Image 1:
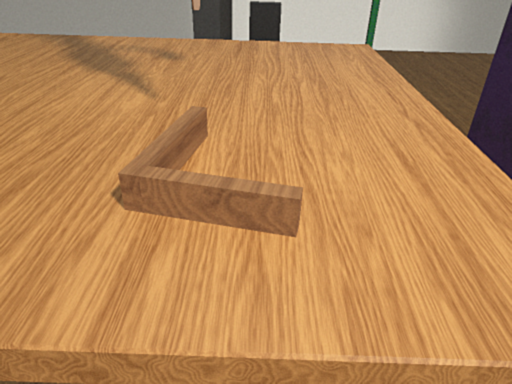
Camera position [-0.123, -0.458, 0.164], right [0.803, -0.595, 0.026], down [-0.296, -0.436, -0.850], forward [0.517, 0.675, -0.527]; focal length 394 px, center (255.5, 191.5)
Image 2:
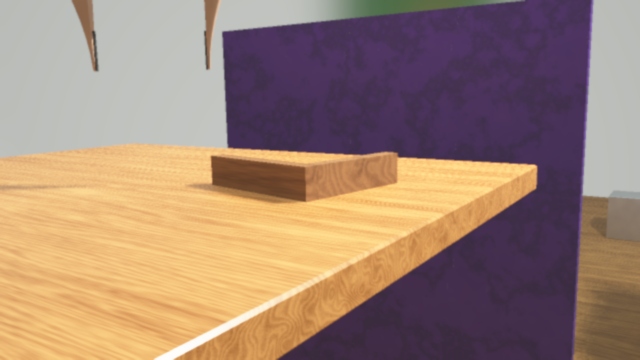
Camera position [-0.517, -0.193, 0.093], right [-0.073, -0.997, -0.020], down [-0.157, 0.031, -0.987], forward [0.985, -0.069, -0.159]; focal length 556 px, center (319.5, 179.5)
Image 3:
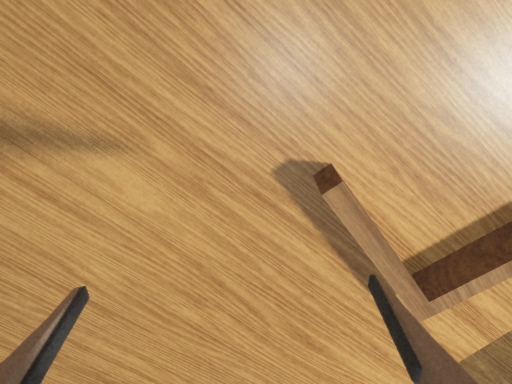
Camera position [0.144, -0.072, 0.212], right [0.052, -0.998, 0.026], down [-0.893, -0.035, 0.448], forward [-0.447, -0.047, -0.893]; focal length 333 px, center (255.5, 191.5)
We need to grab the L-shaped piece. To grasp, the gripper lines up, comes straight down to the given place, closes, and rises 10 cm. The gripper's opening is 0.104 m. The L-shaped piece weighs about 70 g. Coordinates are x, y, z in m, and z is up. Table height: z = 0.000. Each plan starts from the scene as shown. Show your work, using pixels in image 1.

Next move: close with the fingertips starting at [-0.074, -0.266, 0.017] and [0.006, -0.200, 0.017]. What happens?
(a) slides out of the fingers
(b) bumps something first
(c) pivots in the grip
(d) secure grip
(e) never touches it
Open fingertips: [121, 237] and [189, 160]
Their height above the table: 0.017 m
Way in: clear.
The fingers overlap it by 0.014 m from their tips.
Width at the pads: 0.014 m
Once gripped, the pads press on it head-on.
Weight: about 70 g
Center of mass: [190, 170], 0.036 m horizontally from the middle of where it's gripped
The pads can hold that.
Answer: d

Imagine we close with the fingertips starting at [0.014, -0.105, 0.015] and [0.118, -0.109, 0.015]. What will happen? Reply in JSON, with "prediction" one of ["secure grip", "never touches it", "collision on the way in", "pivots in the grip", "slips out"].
Open fingertips: [149, 122] and [239, 104]
Their height above the table: 0.015 m
Way in: clear.
Between the pads: nothing. They close 0.013 m to the side of it.
Answer: {"prediction": "never touches it"}

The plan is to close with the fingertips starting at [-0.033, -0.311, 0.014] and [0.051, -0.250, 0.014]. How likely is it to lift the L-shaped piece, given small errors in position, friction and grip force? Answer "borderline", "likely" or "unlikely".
Open fingertips: [221, 256] and [271, 172]
Their height above the table: 0.014 m
Way in: clear.
The fingers overlap it by 0.016 m from their tips.
Width at the pads: 0.014 m
Once gripped, the pads press on it head-on.
Weight: about 70 g
Center of mass: [190, 170], 0.068 m horizontally from the middle of where it's gripped
The pads can hold that.
Answer: likely

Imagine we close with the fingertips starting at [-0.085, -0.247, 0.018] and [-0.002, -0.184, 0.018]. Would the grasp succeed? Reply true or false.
Open fingertips: [92, 226] and [171, 154]
Their height above the table: 0.018 m
Way in: a finger hits the L-shaped piece at [168, 139].
Answer: false

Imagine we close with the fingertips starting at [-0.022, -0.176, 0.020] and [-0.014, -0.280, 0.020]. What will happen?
Open fingertips: [144, 154] and [221, 211]
Their height above the table: 0.020 m
Way in: clear.
The fingers overlap it by 0.011 m from their tips.
They meet a corner or a slope.
That's too steep for friction to hold.
Answer: It slips out as the fingers close.

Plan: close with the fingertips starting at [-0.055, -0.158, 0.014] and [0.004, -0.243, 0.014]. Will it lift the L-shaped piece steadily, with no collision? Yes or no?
Open fingertips: [96, 163] and [215, 186]
Their height above the table: 0.014 m
Way in: clear.
The fingers overlap it by 0.017 m from their tips.
Width at the pads: 0.015 m
Once gripped, the pads press on it about 5° from head-on.
Weight: about 70 g
Center of mass: [190, 170], 0.031 m horizontally from the middle of where it's gripped
The pads can hold that.
Answer: Yes
